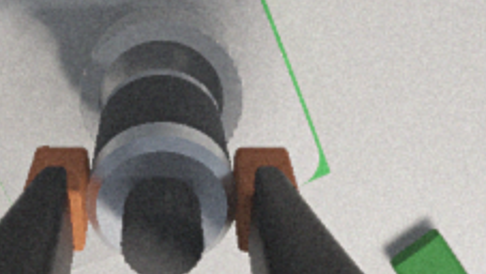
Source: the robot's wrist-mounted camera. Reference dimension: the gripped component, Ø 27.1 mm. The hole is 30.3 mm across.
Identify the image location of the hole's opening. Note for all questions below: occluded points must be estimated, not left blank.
(161, 101)
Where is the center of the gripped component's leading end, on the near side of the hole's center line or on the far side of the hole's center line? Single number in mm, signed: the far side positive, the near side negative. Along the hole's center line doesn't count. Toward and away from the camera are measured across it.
1
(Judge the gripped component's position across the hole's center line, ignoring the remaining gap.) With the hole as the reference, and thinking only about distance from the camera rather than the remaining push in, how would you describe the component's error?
Further from the camera than the target
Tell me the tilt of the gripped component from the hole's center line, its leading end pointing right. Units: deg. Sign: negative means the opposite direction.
-1
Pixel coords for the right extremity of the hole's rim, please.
(223, 102)
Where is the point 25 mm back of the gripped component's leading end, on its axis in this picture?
(161, 173)
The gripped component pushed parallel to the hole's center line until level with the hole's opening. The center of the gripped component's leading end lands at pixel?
(160, 106)
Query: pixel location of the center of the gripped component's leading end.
(160, 122)
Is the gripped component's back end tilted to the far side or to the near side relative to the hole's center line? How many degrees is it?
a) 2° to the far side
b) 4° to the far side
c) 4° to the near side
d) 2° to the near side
b
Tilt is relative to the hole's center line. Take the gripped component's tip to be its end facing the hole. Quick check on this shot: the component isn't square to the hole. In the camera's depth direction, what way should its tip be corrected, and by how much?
Away from the camera, 4°
